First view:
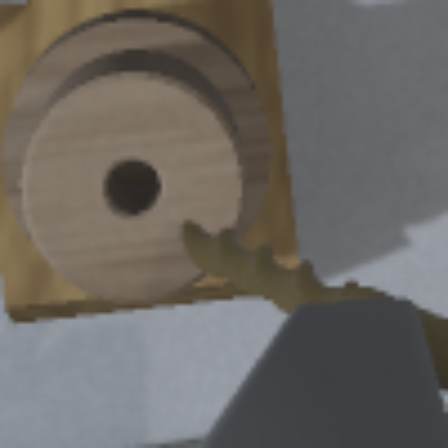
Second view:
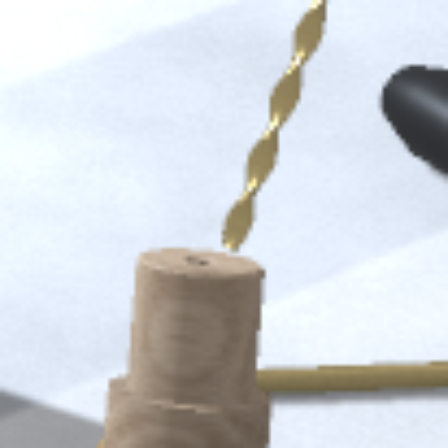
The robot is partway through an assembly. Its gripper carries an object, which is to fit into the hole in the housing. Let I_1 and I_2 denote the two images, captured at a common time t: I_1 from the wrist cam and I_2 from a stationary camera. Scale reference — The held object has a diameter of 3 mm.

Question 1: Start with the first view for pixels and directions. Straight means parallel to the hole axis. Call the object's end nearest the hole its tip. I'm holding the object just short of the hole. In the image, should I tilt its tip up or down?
Up

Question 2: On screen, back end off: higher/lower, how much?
Higher, 2°

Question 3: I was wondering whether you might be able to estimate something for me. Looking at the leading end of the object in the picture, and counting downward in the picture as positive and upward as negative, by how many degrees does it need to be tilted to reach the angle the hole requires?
-2°

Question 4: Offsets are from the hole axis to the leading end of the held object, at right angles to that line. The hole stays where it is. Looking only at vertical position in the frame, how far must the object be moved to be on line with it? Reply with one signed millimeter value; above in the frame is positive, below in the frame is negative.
+2.8 mm

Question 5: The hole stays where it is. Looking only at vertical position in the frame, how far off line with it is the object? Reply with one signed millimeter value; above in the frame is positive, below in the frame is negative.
-2.8 mm

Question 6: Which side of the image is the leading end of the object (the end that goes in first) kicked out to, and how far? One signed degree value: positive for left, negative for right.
15°

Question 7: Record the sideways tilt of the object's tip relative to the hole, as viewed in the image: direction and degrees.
Left, 15°

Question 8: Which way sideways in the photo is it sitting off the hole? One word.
right

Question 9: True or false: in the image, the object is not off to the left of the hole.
True
